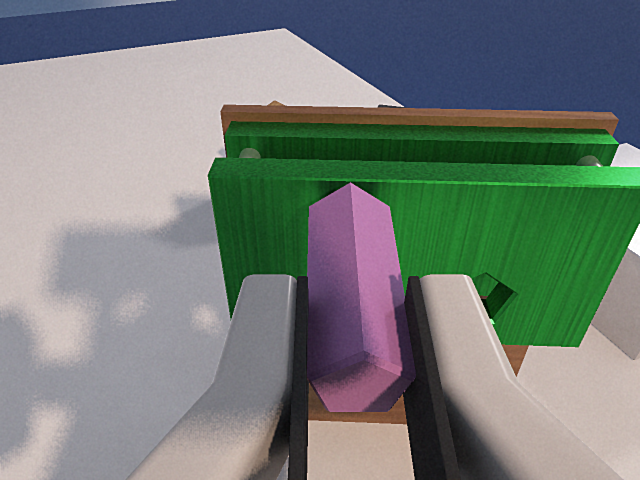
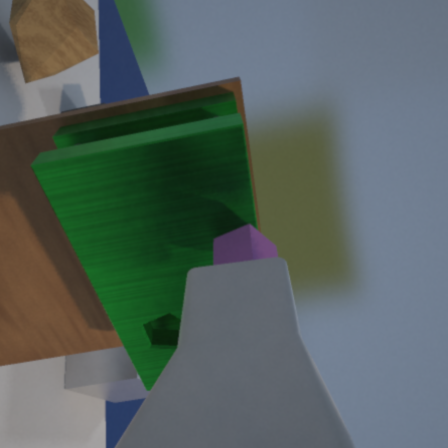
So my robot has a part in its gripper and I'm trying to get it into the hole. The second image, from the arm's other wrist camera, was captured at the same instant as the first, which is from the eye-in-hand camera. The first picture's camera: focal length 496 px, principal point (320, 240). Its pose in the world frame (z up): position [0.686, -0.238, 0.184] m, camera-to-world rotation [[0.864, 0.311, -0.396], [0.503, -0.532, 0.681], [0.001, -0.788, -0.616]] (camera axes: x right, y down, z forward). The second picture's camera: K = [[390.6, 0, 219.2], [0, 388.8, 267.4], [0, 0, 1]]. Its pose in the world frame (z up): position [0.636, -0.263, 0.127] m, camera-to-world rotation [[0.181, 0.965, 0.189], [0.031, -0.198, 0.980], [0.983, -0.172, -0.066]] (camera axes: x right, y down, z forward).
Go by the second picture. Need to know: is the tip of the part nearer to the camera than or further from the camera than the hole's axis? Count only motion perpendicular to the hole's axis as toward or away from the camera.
Nearer

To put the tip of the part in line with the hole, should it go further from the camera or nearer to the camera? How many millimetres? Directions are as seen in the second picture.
36.7 mm further

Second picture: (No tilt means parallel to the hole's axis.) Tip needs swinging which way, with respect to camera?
Away from the camera.

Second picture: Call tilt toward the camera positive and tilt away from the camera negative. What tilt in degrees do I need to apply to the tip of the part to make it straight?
-3°

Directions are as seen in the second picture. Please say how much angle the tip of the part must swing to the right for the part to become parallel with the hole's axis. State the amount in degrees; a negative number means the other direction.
-3

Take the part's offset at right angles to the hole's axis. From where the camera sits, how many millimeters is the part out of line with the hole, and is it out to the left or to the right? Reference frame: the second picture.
21.9 mm, to the right

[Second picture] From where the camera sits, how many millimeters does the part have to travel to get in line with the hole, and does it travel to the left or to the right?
21.9 mm, to the left

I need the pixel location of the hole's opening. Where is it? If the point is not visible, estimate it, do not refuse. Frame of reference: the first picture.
(477, 301)

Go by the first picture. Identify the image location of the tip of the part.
(348, 214)

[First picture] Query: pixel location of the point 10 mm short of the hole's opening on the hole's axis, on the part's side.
(487, 333)

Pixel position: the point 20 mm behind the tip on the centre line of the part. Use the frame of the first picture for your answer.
(353, 288)

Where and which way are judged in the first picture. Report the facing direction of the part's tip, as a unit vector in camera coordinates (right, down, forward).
[0.00, -0.67, 0.75]

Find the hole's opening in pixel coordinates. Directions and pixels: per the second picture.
(167, 333)

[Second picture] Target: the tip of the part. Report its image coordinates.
(243, 248)

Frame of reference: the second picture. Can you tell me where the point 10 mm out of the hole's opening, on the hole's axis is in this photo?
(166, 358)

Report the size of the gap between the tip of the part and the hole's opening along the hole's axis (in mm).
5.5

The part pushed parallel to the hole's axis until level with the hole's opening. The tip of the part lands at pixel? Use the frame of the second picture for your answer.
(241, 236)

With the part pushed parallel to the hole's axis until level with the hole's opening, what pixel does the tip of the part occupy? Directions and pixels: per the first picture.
(348, 199)
